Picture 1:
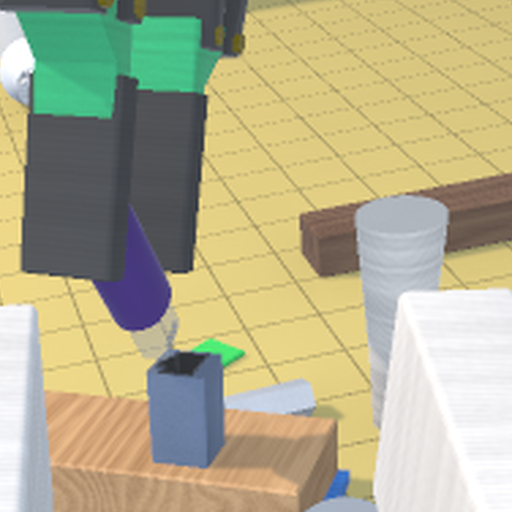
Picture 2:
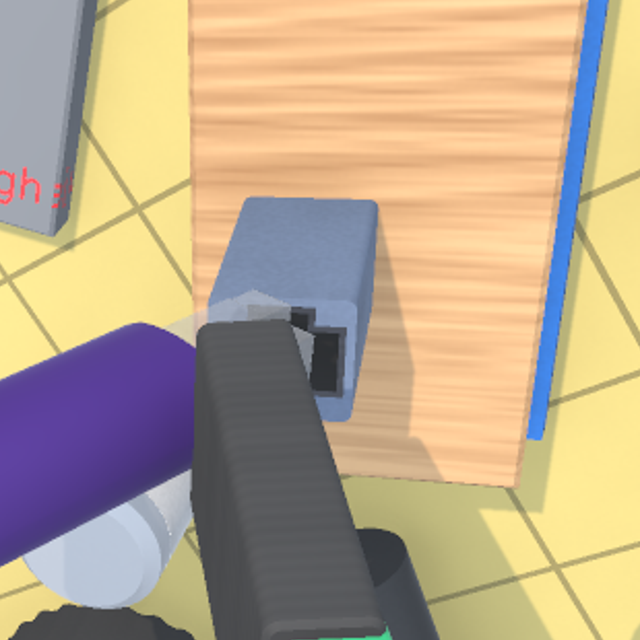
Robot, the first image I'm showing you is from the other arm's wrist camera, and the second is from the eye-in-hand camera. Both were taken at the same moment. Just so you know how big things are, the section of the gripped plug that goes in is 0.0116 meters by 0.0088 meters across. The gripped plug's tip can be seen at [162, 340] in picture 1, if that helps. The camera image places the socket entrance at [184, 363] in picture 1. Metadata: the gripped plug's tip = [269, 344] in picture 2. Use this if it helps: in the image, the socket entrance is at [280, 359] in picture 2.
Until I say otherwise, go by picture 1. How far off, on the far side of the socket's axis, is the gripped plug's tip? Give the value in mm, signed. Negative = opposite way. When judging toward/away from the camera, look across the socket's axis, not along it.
2
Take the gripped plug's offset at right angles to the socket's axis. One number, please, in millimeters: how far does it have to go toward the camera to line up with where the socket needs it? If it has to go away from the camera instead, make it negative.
+2 mm
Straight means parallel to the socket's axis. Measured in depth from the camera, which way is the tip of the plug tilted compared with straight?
Away from the camera
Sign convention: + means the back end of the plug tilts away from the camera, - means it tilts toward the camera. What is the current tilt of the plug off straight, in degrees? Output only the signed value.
-30.1
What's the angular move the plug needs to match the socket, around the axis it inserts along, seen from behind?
2.7 degrees counterclockwise
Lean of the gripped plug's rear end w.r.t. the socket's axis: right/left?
Left
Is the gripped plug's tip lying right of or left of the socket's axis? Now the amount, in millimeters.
Left, 5 mm
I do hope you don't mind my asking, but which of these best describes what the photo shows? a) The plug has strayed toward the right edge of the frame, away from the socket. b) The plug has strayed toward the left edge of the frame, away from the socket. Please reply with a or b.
b
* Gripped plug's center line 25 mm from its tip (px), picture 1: [129, 278]
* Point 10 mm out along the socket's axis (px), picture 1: [182, 326]
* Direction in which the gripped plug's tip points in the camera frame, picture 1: [0.33, 0.47, 0.82]
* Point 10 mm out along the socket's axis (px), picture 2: [267, 408]
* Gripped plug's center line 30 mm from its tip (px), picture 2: [57, 444]
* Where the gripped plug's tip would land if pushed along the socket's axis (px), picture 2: [277, 316]
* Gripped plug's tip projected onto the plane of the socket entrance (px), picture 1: [163, 362]
